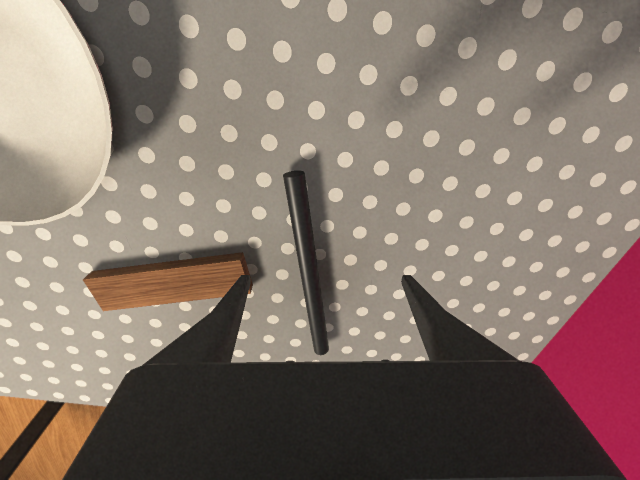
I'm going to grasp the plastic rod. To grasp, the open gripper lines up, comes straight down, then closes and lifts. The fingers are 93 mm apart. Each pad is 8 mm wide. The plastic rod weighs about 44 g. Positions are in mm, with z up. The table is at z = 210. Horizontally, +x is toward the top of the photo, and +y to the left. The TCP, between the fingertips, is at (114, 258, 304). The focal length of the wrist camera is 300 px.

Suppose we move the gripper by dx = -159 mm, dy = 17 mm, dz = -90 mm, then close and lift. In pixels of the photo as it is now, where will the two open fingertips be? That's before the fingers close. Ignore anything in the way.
(265, 343) and (347, 343)

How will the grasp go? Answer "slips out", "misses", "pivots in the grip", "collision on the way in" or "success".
success
